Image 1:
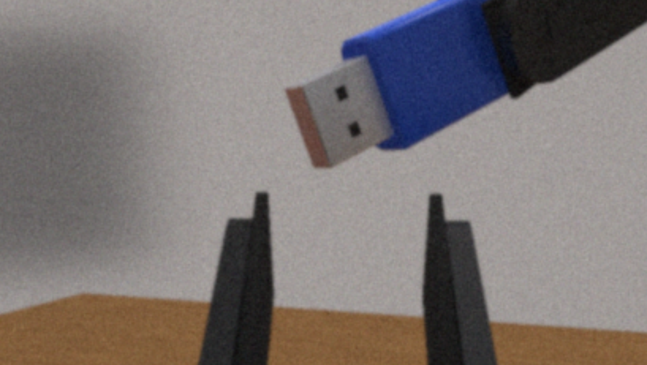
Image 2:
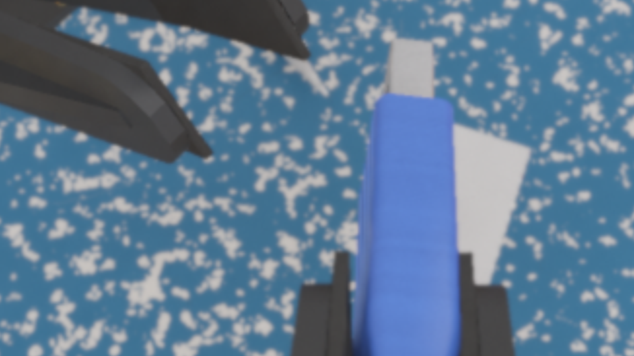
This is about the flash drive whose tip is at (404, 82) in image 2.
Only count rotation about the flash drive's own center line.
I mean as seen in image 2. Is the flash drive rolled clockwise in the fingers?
yes
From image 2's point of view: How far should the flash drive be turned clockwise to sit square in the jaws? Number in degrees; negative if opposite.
-8
